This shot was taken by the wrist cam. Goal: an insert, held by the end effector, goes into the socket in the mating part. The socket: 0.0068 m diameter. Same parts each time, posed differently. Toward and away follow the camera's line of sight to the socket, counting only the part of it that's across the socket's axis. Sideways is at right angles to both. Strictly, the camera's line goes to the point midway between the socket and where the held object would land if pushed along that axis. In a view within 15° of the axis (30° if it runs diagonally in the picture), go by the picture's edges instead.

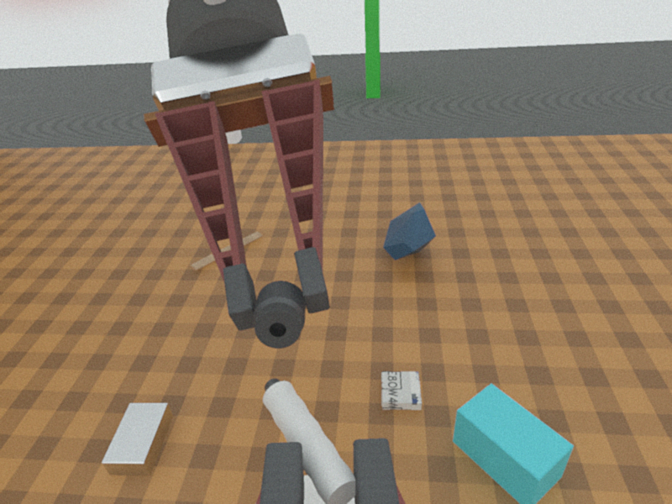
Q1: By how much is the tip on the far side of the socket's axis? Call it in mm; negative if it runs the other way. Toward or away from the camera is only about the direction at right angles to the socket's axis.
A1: 3.7
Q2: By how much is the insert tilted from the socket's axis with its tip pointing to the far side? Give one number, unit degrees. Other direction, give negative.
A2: -2

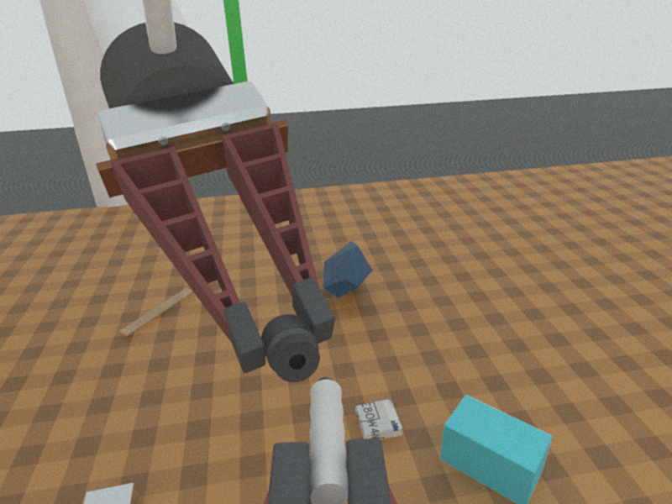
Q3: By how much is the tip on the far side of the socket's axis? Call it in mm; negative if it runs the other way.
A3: 2.5
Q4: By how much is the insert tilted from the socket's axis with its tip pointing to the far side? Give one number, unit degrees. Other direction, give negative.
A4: -1

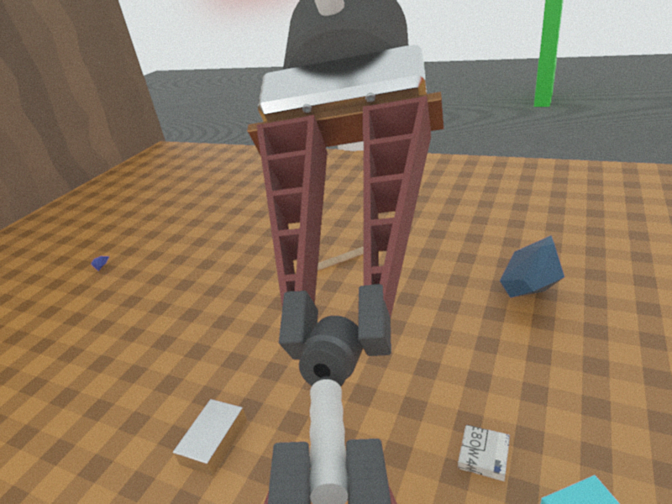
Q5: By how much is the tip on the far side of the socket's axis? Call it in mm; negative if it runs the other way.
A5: 1.2

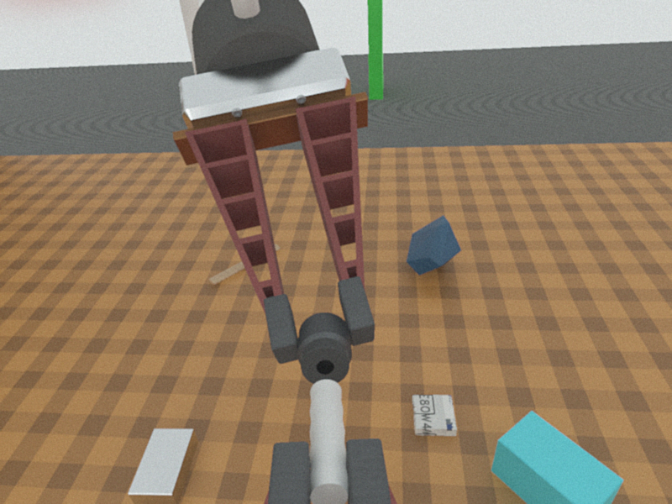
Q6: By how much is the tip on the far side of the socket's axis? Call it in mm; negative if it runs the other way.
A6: 0.0
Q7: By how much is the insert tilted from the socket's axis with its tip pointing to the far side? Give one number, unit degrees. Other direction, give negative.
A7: 0
